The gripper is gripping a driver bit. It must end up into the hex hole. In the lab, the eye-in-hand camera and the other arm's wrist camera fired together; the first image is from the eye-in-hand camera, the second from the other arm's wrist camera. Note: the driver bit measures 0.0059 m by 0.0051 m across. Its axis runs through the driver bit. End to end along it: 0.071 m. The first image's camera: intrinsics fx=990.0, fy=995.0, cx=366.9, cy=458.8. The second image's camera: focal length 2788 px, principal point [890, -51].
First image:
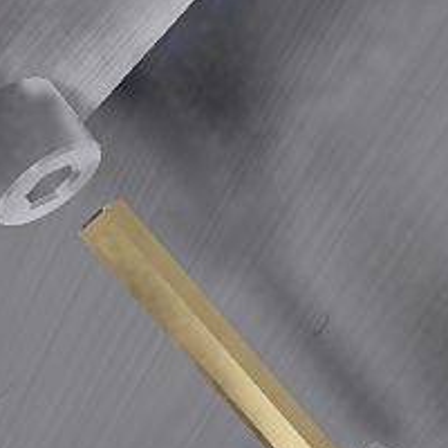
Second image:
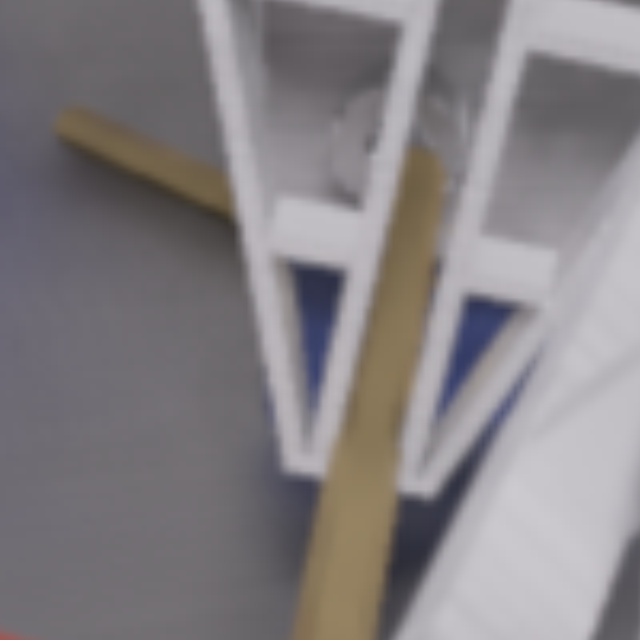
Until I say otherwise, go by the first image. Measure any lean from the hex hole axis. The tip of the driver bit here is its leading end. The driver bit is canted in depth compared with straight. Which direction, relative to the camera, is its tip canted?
Toward the camera
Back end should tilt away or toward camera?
toward
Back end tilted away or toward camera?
away
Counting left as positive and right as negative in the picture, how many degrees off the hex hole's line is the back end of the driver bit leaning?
-3°
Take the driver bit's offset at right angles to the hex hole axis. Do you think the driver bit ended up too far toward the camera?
Yes
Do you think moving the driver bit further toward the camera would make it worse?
Yes
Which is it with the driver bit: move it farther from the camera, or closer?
Move it farther from the camera, 1 mm.
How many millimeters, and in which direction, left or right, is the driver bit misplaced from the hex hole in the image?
2 mm, right
